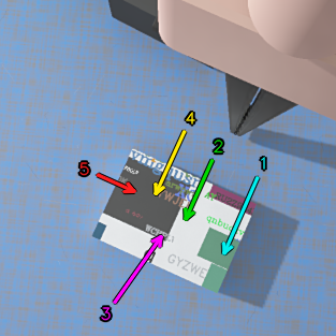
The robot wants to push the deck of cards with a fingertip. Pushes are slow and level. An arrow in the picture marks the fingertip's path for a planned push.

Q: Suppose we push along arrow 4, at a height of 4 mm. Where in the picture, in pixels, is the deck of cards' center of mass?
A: (174, 220)

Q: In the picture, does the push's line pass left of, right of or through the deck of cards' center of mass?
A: Left of it

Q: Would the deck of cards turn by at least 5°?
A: Yes.
